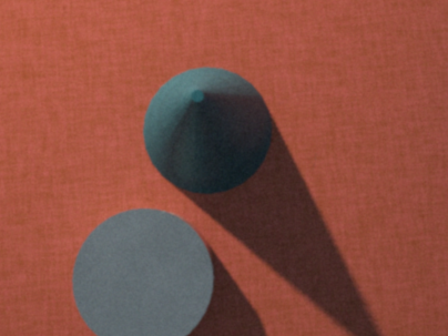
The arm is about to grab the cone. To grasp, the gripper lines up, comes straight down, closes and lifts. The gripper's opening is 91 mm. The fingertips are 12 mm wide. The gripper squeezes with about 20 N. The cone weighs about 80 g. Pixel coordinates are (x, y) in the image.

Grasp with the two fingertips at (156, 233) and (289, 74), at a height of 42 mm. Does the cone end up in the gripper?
No
